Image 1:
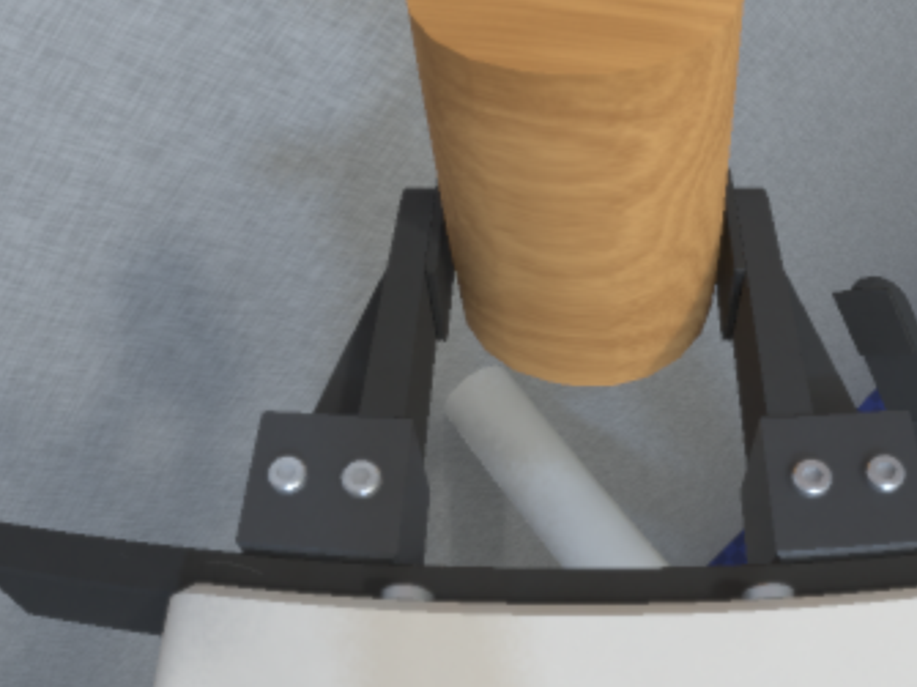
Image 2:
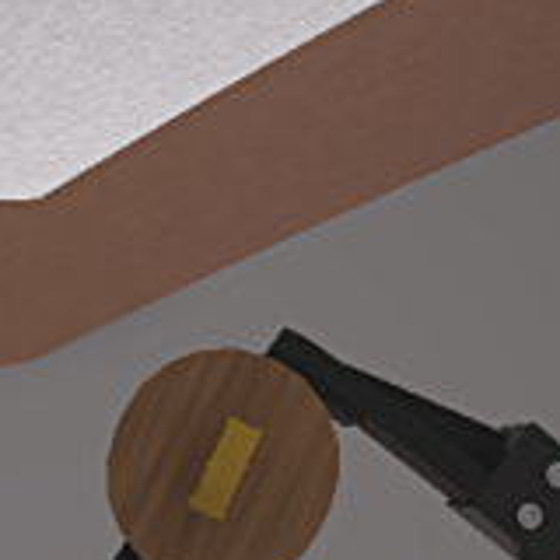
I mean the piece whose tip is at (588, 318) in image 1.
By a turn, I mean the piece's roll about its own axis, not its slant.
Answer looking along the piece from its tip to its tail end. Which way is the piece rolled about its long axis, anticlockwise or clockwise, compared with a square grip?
anticlockwise
